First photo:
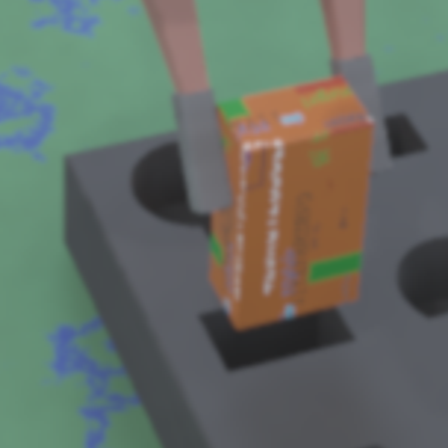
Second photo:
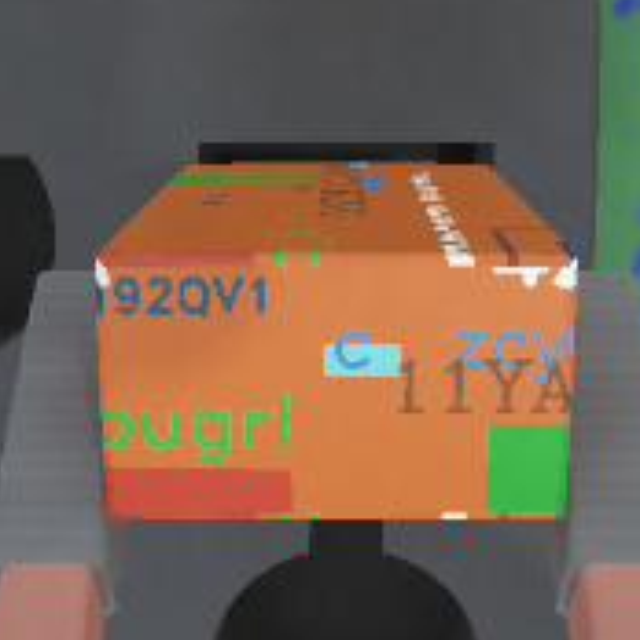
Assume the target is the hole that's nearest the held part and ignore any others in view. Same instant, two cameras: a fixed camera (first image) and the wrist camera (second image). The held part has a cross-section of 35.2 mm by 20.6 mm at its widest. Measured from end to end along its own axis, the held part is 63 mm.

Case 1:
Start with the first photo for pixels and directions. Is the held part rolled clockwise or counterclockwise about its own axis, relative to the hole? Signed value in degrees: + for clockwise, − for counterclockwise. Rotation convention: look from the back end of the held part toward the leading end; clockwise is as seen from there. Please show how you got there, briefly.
Across its leading end, its midline runs from (225, 305) to (339, 277)
Matched to the hole, that would run from (225, 305) to (339, 277)
So it's rolled about 0°
Final answer: 0
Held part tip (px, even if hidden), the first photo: (283, 291)
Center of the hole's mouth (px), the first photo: (276, 327)
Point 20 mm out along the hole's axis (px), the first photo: (280, 274)
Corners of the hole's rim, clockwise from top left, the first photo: (196, 314), (322, 283), (356, 340), (227, 373)
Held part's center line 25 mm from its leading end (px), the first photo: (287, 222)
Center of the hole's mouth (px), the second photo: (346, 232)
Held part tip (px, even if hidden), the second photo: (337, 247)
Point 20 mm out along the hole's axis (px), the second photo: (347, 258)
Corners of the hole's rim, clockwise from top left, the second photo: (197, 142), (494, 143), (490, 320), (201, 320)
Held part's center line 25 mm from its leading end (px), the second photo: (336, 289)
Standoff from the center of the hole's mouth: 13.6 mm
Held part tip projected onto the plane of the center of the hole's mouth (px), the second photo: (337, 230)
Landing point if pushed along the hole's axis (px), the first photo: (280, 326)
